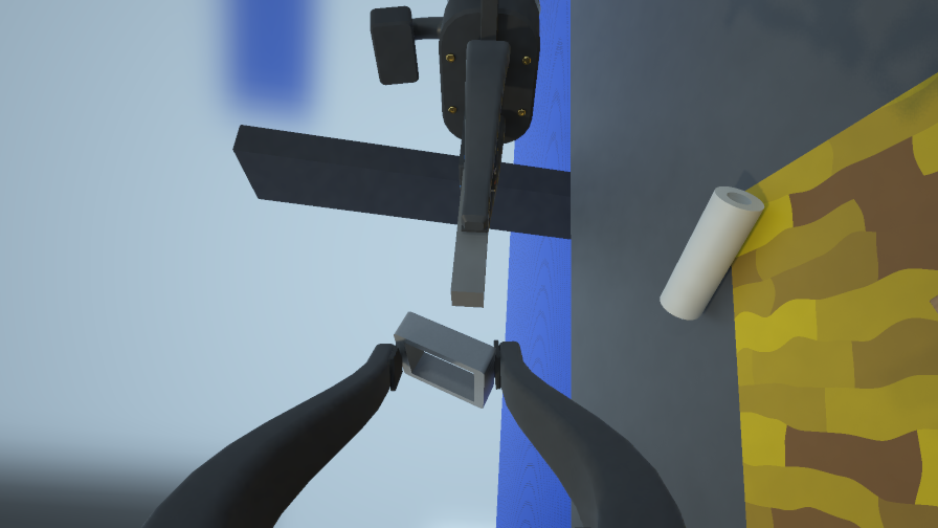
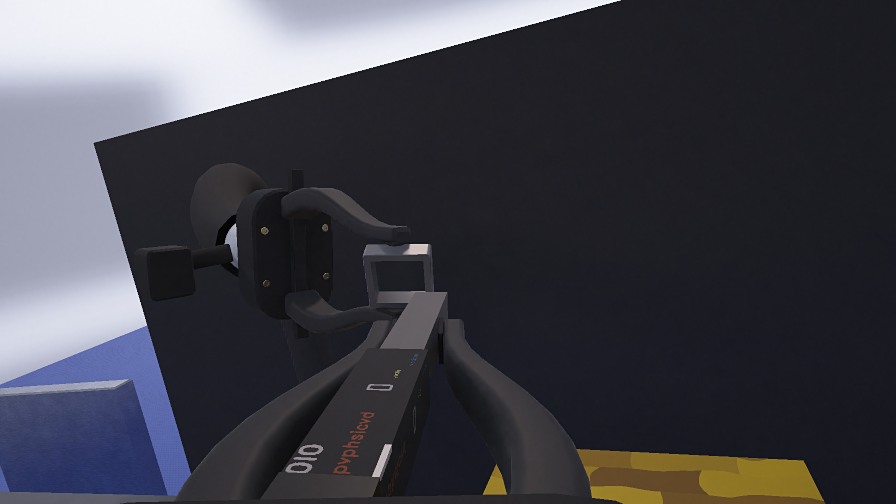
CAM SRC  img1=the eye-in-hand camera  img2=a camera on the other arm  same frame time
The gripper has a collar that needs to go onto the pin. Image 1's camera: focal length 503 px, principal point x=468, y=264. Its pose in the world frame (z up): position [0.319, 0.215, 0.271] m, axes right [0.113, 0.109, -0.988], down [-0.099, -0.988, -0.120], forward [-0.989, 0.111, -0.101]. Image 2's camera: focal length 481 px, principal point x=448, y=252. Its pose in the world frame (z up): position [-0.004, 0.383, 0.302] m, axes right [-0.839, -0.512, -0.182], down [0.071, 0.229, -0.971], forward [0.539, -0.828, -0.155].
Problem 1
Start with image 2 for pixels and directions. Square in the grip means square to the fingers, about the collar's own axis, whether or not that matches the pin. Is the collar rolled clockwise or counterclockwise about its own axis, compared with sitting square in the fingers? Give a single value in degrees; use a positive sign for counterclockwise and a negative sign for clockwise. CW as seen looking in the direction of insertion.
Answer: -1
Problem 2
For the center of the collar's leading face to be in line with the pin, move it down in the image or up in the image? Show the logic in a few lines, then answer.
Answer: Leading end at x=398, y=282, pin at x=431, y=307
Gap along the axis ≈ 30.3 mm
Pushed straight on, it lands at x=383, y=301
Its miss has a component of 4.5 px up in the image
Scale that way ≈ 2.27 px/mm
Offset = 4.5 / 2.27 = 2.0 mm
Final answer: Down
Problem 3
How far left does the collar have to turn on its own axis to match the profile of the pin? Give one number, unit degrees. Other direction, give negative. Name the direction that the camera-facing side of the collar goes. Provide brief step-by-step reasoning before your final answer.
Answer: Across its leading end, its midline runs from x=366, y=282 to x=431, y=282
Matched to the pin, that would run from x=366, y=283 to x=431, y=281
So it's rolled about 1° right
Final answer: 1
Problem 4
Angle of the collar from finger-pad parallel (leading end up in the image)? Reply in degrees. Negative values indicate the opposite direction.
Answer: -26
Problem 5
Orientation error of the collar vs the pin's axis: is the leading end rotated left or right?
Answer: Right
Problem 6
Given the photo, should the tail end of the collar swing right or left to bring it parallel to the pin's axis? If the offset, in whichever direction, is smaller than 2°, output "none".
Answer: Right
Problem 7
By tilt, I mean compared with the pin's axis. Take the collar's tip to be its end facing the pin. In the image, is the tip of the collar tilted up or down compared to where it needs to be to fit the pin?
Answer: down
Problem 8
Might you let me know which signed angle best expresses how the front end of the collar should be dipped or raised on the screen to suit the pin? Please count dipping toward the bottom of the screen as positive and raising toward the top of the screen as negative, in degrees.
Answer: -21°
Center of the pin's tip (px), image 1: x=467, y=299
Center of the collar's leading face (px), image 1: x=452, y=350
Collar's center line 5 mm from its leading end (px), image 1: x=446, y=362
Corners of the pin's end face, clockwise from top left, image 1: x=450, y=291, x=483, y=293, x=483, y=307, x=451, y=305
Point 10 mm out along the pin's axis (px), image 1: x=465, y=321
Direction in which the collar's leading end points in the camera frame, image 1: [0.43, -0.74, 0.52]
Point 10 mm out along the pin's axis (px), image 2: x=435, y=300
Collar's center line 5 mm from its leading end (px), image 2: x=400, y=276
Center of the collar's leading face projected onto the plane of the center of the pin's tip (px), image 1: x=460, y=274
